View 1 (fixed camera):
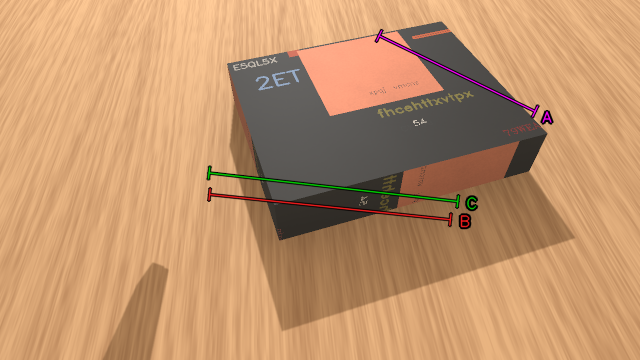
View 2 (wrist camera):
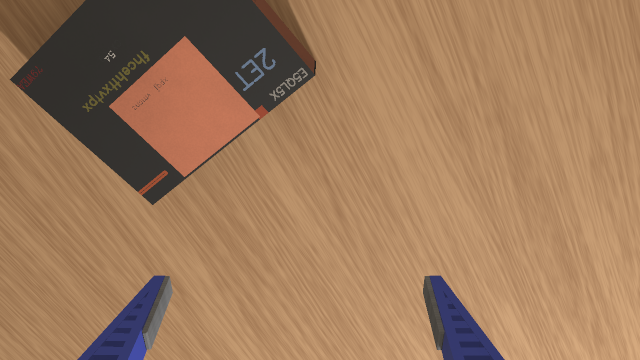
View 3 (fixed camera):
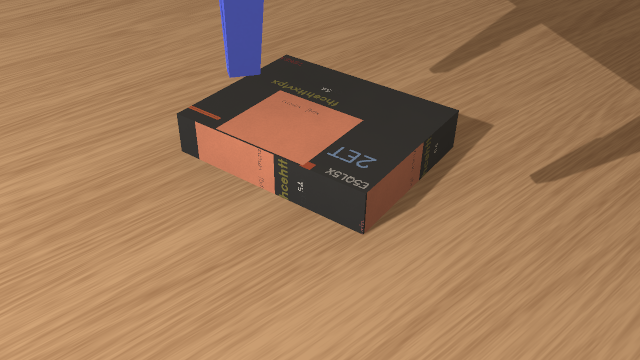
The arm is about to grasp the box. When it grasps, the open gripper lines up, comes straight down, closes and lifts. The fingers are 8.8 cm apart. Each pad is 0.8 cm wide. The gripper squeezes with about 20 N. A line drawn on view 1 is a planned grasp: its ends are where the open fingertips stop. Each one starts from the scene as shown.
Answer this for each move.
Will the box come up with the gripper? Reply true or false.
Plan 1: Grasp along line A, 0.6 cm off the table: false
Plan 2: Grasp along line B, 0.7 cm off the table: false
